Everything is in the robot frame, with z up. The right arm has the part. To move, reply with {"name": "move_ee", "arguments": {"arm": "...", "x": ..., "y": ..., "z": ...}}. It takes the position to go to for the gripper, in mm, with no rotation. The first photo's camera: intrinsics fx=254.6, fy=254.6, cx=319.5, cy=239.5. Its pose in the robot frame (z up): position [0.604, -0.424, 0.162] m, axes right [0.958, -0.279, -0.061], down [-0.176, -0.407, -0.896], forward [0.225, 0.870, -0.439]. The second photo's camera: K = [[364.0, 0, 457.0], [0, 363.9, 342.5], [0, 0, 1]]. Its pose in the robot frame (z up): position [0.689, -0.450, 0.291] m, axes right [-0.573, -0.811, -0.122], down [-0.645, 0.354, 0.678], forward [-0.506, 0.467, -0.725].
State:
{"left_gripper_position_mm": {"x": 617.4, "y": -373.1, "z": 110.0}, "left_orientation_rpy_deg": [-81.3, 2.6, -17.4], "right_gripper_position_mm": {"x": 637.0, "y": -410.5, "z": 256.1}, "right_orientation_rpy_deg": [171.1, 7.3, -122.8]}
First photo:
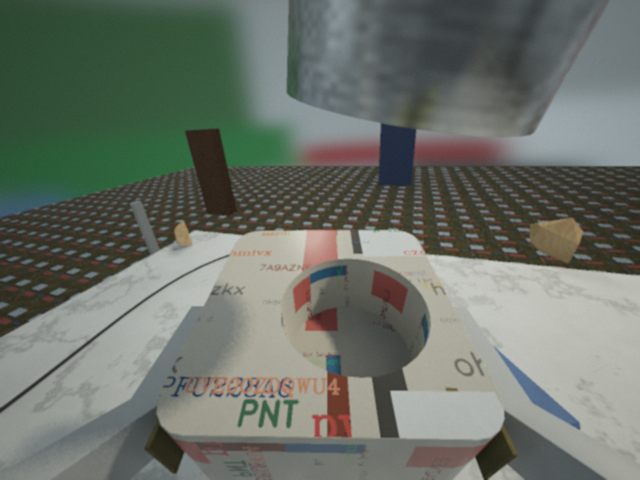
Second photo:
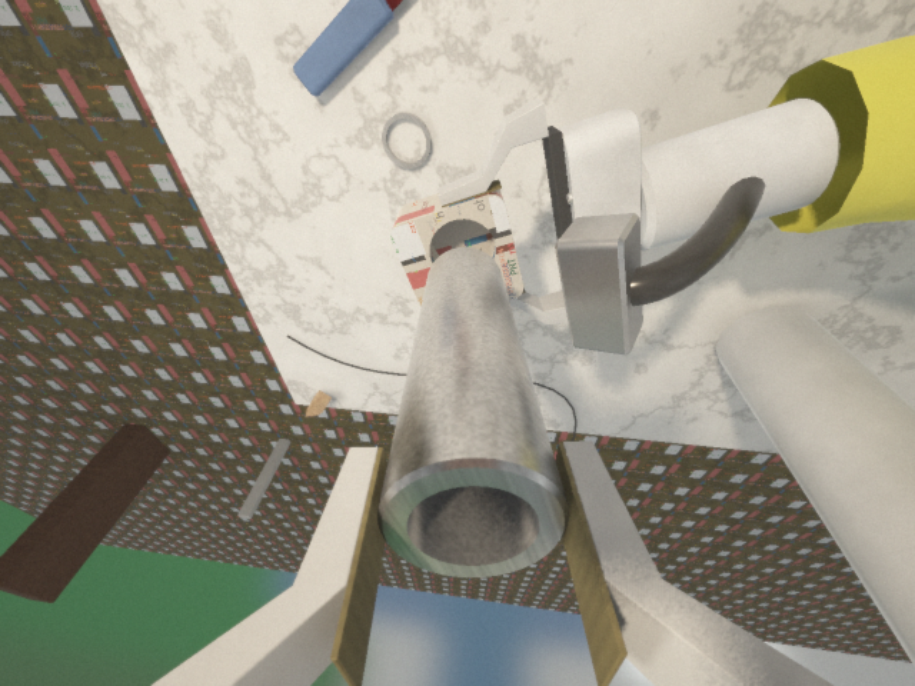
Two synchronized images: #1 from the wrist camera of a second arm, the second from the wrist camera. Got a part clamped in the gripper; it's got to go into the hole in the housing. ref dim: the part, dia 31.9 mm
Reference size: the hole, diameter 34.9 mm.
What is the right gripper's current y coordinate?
-410.5 mm
